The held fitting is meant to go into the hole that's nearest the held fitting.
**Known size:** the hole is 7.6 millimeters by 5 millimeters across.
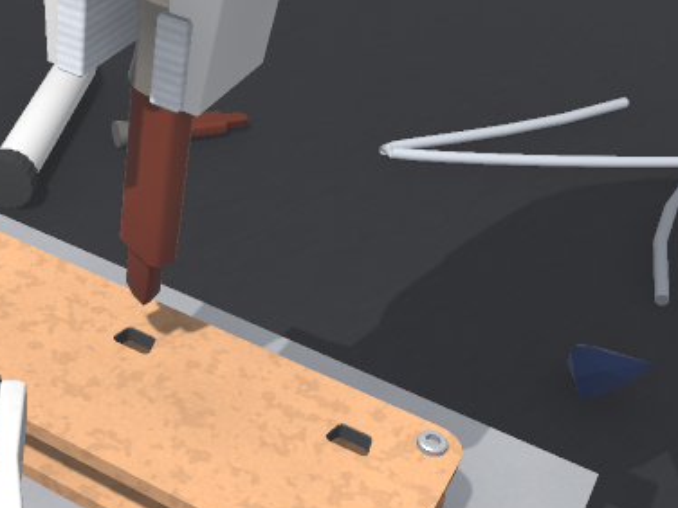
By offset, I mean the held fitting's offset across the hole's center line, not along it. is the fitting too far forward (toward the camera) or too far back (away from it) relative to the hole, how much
too far back, 1.4 mm

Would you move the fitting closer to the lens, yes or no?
Yes

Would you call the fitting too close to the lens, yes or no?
No

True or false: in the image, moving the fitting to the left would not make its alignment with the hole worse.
True

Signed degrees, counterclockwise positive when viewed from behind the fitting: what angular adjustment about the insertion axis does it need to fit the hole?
+24

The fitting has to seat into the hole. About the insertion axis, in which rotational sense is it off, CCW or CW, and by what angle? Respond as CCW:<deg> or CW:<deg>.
CW:24

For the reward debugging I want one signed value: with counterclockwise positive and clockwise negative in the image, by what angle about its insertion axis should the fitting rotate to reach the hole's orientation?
24°
